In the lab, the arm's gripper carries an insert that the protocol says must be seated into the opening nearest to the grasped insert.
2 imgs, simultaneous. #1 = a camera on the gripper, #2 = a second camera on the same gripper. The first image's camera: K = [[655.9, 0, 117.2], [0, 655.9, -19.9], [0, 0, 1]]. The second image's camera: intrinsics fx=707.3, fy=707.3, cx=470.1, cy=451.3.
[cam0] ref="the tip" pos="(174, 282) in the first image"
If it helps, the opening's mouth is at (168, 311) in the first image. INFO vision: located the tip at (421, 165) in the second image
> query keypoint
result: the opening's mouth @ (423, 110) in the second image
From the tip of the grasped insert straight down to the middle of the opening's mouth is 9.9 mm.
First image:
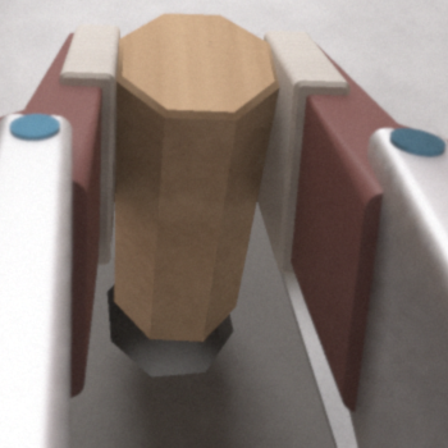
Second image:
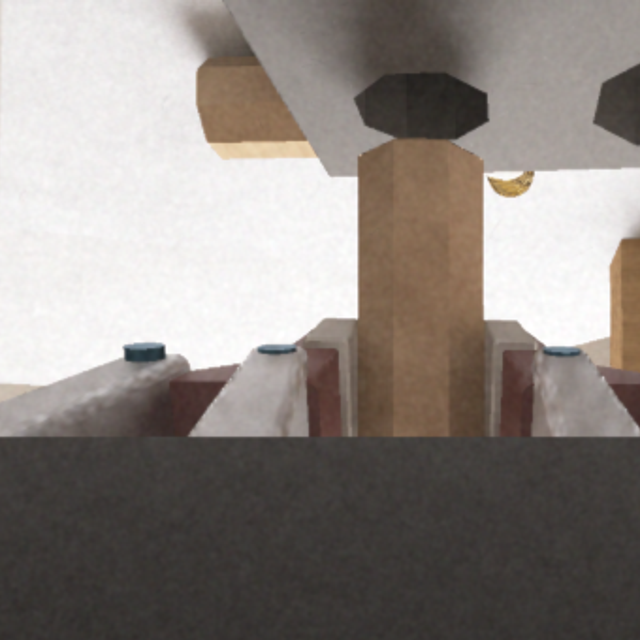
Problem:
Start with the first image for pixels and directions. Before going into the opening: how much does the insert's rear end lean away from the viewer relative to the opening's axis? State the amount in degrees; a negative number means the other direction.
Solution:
0.0

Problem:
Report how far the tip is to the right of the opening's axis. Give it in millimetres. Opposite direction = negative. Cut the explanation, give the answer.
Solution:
0.5

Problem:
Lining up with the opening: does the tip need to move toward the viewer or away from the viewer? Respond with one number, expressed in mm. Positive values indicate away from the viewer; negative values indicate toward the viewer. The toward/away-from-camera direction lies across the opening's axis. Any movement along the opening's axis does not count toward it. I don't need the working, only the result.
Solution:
0.4
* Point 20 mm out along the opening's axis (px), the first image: (175, 246)
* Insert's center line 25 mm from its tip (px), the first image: (183, 190)
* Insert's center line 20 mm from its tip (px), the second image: (421, 281)
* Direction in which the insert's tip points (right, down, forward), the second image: [0.00, -1.00, 0.04]
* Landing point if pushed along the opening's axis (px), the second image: (420, 108)
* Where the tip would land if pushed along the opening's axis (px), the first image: (171, 313)

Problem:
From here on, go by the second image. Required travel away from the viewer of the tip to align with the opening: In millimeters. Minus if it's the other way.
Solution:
0.4

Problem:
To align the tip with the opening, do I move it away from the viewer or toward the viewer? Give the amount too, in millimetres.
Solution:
0.4 mm away
